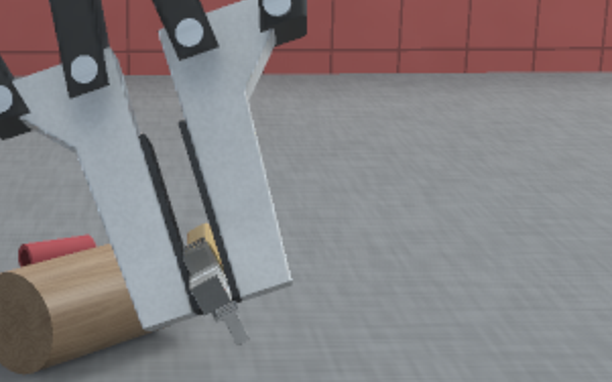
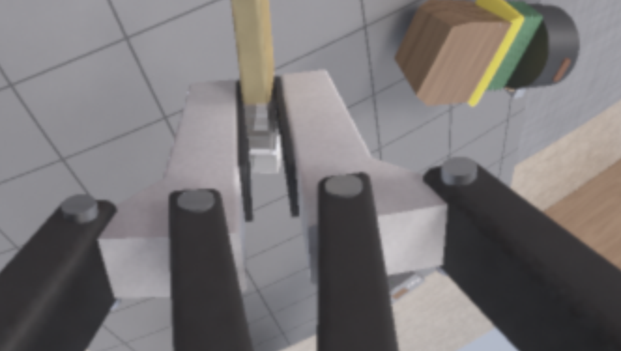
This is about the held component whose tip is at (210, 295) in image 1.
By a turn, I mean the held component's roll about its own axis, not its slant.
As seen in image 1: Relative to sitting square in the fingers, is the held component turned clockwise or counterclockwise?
Counterclockwise
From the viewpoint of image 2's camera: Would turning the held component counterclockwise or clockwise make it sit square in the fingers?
Counterclockwise
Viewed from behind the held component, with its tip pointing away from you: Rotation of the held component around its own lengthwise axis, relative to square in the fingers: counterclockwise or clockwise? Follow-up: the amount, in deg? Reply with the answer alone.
Clockwise, 10°
